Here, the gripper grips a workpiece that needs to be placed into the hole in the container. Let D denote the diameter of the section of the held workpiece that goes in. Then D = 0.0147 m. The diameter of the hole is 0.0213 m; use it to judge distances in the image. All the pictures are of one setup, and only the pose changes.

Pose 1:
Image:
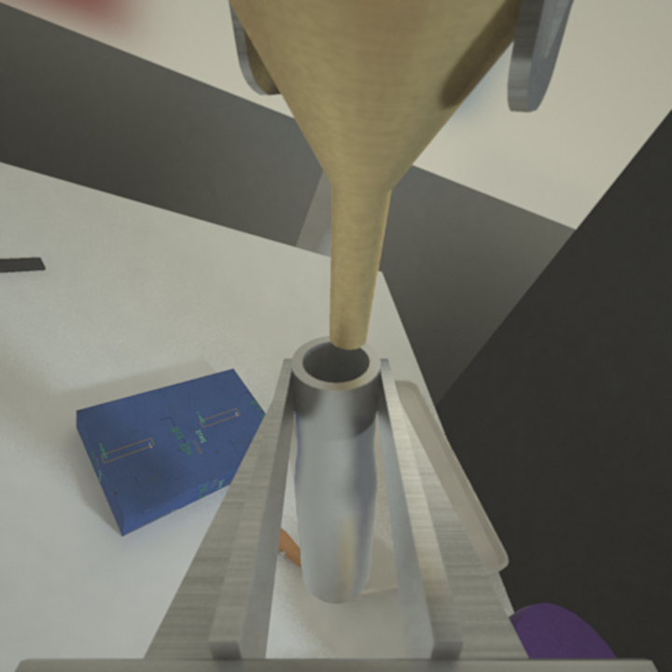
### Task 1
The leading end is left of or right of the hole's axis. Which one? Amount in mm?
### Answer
Right, 3.7 mm
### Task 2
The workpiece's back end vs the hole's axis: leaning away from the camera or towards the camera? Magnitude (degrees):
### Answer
Towards, 3°
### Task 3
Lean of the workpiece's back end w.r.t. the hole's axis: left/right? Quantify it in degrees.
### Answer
Right, 3°
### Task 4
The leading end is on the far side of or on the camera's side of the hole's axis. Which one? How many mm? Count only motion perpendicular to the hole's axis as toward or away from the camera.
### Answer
Far side, 4.2 mm
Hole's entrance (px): (335, 360)
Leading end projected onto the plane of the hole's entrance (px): (347, 352)

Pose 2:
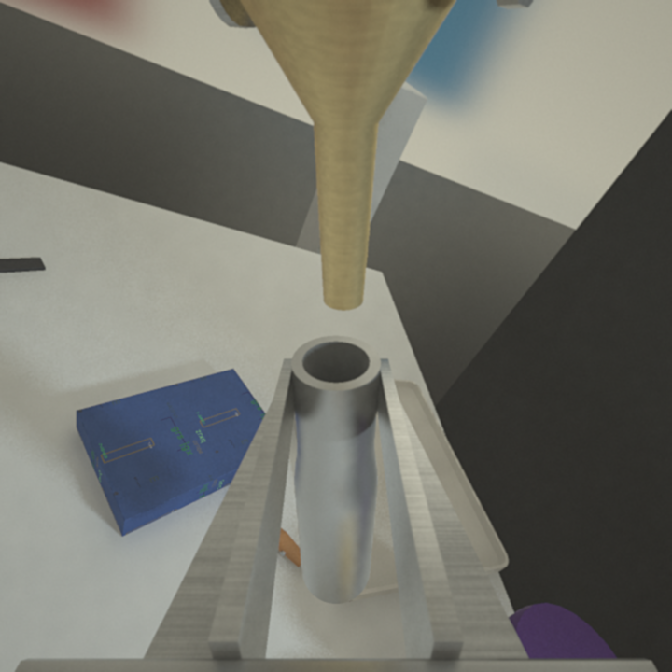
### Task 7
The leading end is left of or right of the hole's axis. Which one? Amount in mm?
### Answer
Right, 2.1 mm
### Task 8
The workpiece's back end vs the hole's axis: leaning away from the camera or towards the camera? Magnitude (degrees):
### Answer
Towards, 3°
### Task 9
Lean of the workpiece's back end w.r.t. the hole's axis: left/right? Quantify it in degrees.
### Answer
0°
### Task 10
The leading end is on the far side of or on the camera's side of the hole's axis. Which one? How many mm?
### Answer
Far side, 3.5 mm
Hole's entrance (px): (335, 360)
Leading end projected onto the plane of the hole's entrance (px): (342, 354)

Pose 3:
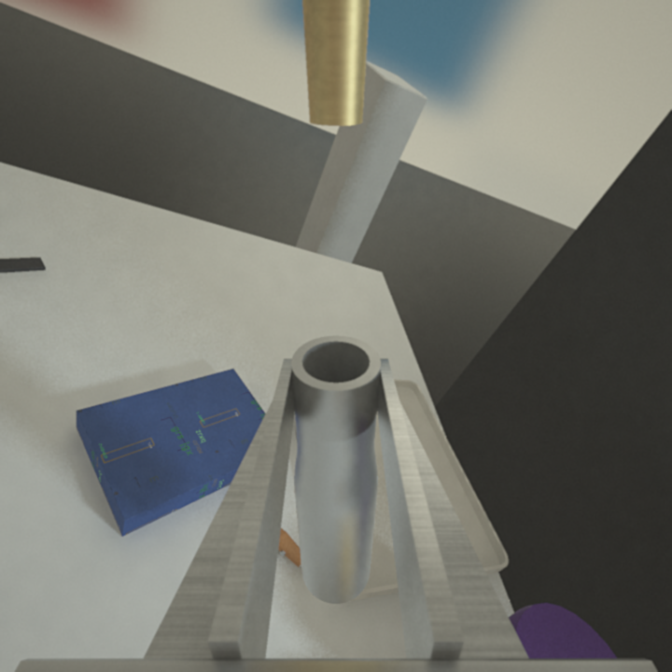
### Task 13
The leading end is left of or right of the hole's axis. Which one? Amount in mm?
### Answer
0.0 mm
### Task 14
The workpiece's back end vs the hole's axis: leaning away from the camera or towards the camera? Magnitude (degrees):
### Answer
0°
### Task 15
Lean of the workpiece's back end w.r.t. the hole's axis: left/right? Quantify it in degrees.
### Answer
0°
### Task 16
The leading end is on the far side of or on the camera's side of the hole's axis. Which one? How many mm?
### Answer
0.0 mm
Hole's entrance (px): (335, 360)
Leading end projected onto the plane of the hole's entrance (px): (336, 360)

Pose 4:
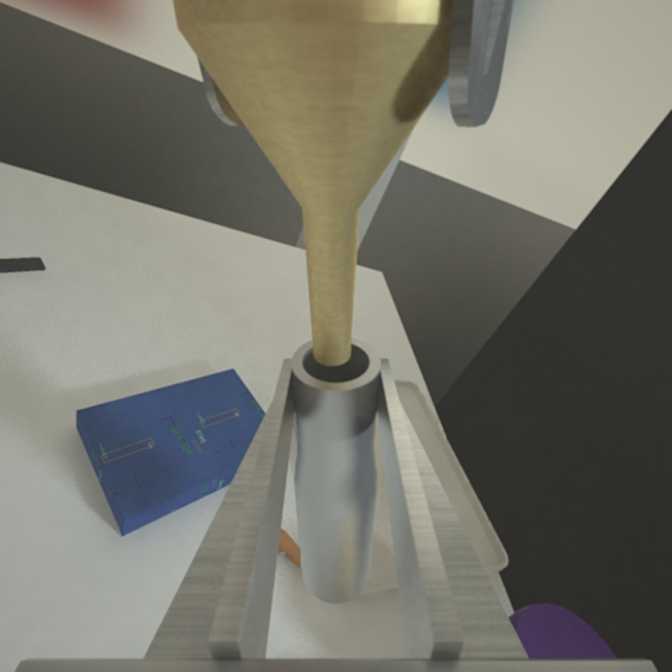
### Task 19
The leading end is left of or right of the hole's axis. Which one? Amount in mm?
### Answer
Left, 1.3 mm
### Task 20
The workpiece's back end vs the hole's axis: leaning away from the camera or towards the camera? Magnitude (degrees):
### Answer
0°
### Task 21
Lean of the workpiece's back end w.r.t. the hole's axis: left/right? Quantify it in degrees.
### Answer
0°
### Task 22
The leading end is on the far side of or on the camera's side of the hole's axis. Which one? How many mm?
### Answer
Far side, 2.2 mm
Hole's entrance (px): (335, 360)
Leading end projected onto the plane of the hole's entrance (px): (331, 356)

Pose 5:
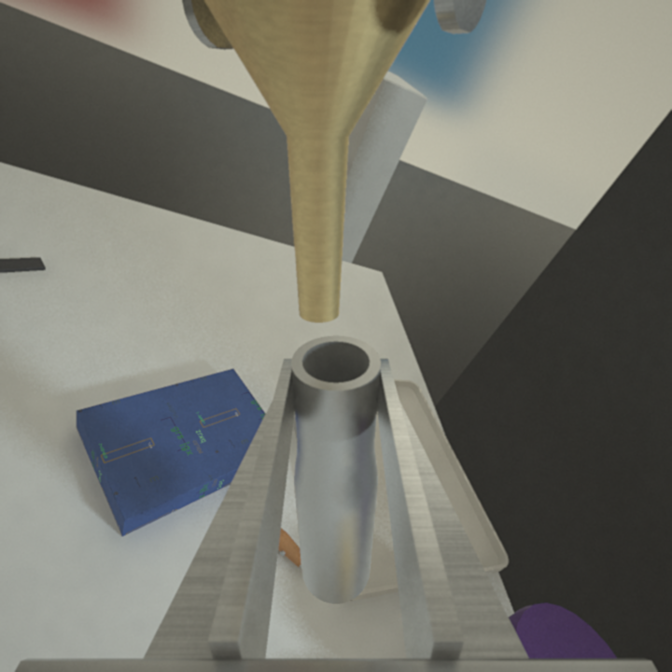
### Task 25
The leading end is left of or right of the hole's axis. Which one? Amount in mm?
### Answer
Left, 4.9 mm
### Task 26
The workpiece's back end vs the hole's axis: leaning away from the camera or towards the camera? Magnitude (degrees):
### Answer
Away, 4°
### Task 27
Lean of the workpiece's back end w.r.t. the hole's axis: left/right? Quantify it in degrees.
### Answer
Right, 1°
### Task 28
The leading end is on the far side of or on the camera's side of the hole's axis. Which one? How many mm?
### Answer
Far side, 1.2 mm
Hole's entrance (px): (335, 360)
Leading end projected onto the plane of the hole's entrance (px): (320, 358)

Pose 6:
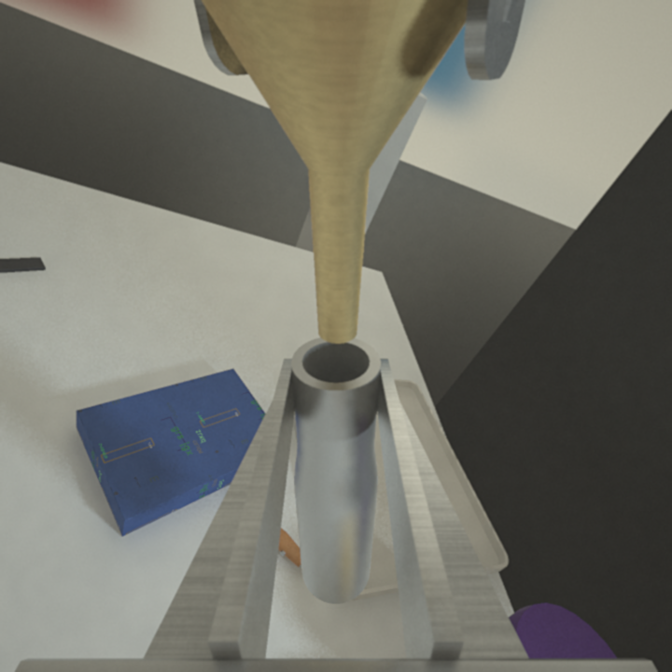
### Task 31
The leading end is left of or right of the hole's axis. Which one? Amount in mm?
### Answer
Right, 0.5 mm
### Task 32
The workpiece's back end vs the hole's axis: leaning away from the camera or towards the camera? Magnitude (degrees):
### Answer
0°
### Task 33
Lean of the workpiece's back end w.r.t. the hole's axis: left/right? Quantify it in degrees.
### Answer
0°
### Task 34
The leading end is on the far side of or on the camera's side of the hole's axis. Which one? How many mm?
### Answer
Far side, 0.8 mm
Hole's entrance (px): (335, 360)
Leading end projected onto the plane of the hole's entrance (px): (337, 359)

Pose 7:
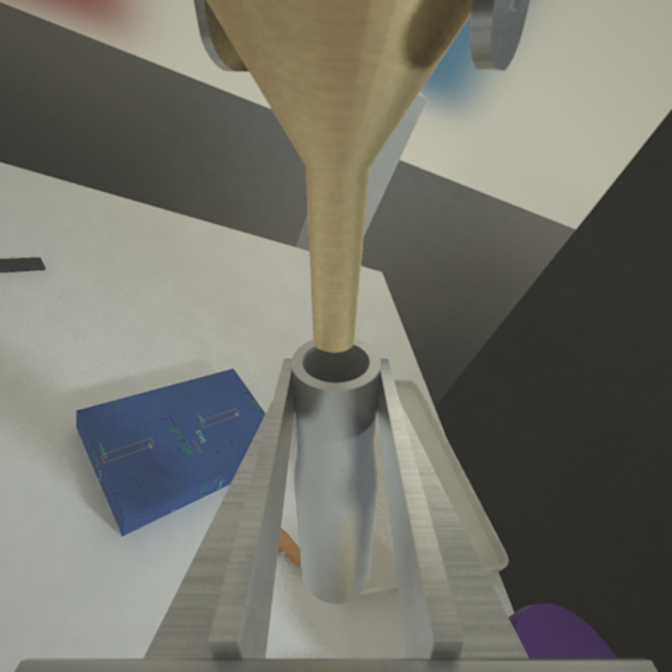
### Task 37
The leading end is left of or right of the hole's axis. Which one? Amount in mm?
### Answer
Left, 0.7 mm
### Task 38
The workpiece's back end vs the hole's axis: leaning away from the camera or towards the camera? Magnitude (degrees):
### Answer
Away, 4°
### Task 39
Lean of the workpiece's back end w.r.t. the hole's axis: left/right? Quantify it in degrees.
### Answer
Right, 1°
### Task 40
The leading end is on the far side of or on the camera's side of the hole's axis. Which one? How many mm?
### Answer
Camera's side, 5.7 mm
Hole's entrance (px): (335, 360)
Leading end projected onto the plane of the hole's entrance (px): (333, 372)

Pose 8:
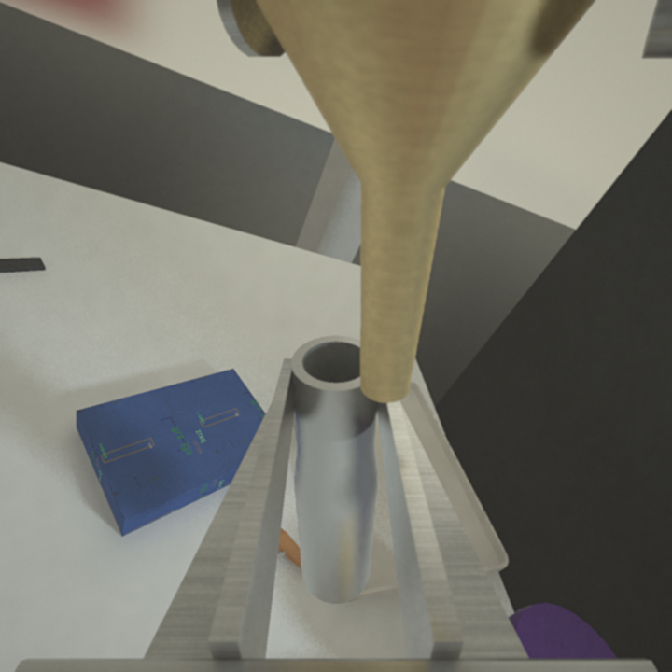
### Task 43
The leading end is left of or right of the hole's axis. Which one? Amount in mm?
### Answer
Right, 13.5 mm
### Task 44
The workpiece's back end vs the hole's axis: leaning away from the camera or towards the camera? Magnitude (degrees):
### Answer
0°
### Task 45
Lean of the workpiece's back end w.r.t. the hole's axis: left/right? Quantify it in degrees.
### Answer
0°
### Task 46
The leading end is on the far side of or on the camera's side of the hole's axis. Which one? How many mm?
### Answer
Camera's side, 26.8 mm
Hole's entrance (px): (335, 360)
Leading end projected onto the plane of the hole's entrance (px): (381, 426)
